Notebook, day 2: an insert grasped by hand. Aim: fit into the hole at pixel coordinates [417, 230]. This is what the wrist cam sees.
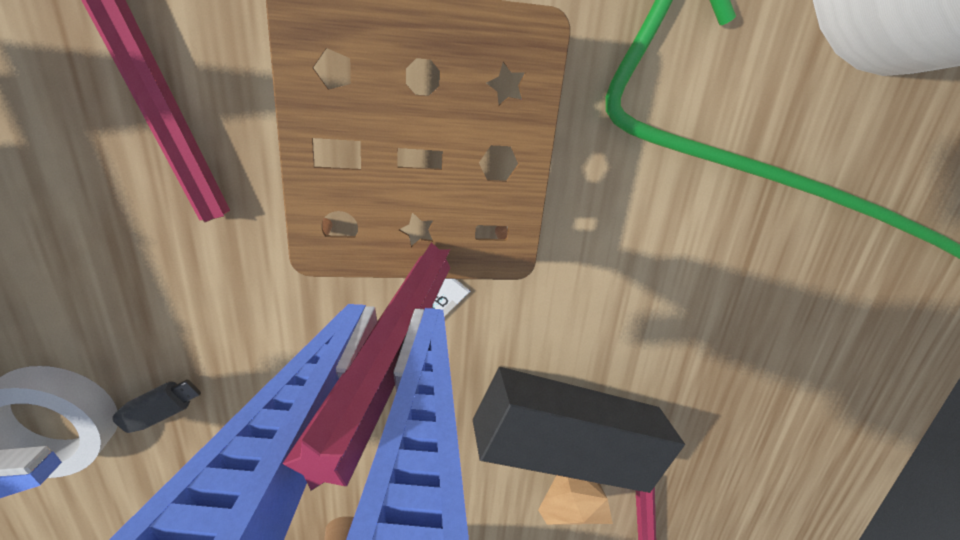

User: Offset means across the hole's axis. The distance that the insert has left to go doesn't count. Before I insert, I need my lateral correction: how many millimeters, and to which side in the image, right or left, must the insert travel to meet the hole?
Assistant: 5 mm, left

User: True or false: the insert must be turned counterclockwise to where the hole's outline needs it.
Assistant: False

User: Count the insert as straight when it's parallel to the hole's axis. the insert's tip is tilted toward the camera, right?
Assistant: no

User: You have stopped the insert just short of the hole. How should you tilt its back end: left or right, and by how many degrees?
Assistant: Right, 15°

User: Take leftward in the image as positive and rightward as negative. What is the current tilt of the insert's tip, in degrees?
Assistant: -15°

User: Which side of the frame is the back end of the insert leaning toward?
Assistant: Left

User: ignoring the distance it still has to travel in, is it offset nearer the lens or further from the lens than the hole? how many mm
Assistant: further from the lens, 9 mm
